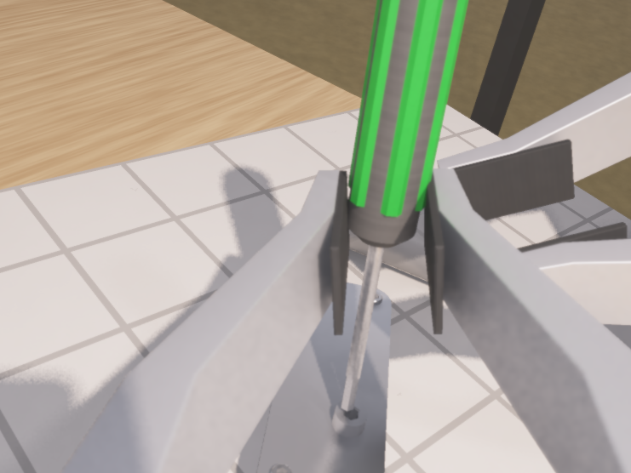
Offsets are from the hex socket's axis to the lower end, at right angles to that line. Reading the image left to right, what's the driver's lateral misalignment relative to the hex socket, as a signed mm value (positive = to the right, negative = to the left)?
-1 mm
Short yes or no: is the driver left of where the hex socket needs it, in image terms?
Yes
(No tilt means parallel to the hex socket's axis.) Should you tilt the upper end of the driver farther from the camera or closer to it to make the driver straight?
closer
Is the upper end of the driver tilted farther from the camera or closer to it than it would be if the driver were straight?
farther
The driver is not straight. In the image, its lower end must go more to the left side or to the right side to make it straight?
left
